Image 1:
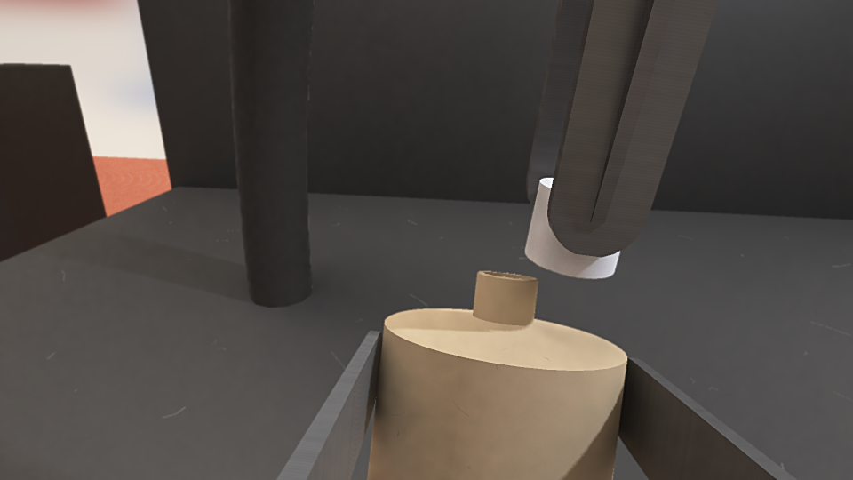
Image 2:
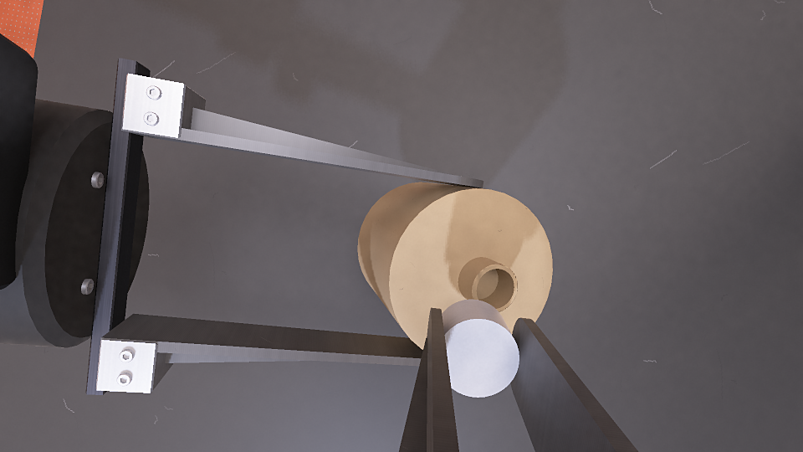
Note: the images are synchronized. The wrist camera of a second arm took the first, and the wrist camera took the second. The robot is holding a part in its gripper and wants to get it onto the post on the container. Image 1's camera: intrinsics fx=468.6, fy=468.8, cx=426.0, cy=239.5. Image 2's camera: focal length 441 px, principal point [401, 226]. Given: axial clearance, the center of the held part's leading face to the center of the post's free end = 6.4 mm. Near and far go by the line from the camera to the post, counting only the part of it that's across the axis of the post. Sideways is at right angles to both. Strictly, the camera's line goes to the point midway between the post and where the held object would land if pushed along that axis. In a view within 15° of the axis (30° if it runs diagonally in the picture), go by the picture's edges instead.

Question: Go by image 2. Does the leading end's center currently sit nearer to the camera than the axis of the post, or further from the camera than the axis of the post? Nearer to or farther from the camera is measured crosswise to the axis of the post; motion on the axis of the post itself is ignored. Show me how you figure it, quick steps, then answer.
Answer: Image 2: leading end at [470, 333], post at [495, 289]
Image 1: leading end at [568, 260], post at [507, 275]
Let g be the gap along the axis, d the offset away from image 2's camera, and s the offset downward in image 2
s ≈ 16.7 mm
In image 2 it looks 0.1 mm out along the axis: 0.52 g + 0.85 d - 0.09 s = 0.1
In image 1 it looks 5.8 mm out along the axis: 1.0 g + 0.07 d - 0.02 s = 5.8
Solving: g = 6.3 mm, d = -2.0 mm
So: Nearer
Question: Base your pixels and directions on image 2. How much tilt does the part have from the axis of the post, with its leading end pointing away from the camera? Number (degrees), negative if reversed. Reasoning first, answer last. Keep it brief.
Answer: Leading end at [470, 333]
10 mm back along its center line: [474, 345]
If it were straight, that would be at [484, 345]
The difference has a component of 7.5 px nearer to the camera
At about 2.89 px/mm, that's 7.5 / 2.89 = 2.6 mm
Its tail end leans asin(2.6 / 10) = 15° that way, so its leading end points further from the camera
So: 15
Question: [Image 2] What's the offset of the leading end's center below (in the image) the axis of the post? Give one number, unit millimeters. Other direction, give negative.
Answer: 16.7
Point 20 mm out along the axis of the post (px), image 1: [515, 205]
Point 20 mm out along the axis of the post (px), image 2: [526, 307]
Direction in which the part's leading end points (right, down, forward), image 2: [0.06, -0.12, 0.99]
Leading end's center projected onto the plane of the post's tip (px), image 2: [463, 326]
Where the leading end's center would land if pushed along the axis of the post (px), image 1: [565, 284]
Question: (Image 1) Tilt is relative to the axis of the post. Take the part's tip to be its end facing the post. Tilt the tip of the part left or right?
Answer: Right
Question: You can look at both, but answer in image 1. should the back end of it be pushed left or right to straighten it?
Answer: left
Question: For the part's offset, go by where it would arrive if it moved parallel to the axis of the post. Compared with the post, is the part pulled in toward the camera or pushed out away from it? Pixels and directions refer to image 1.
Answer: Pulled in
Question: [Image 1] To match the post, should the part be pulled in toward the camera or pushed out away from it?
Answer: Pushed out
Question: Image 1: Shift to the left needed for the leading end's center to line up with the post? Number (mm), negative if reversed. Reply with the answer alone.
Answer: 15.6
